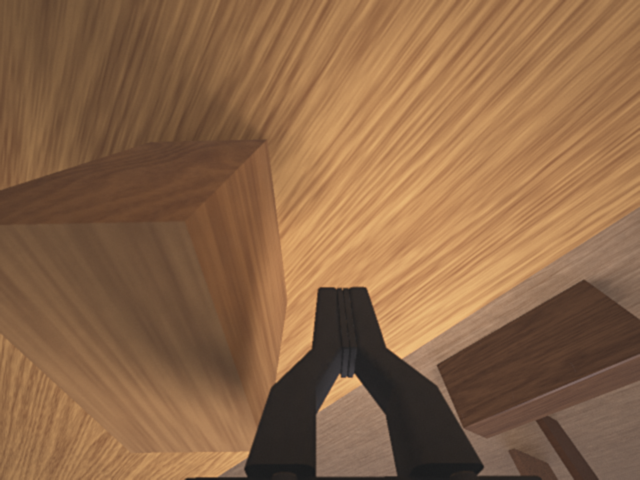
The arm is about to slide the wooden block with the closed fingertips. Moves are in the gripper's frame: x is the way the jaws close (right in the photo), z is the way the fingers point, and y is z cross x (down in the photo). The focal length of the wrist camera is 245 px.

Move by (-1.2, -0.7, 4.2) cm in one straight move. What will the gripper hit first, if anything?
The wooden block

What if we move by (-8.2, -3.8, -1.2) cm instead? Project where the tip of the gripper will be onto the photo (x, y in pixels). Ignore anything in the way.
(110, 249)

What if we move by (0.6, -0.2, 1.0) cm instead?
(352, 283)

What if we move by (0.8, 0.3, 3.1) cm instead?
(351, 265)

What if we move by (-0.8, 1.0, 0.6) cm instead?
(324, 307)

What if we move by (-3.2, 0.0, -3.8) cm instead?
(255, 386)

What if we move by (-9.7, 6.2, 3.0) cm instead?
(197, 333)
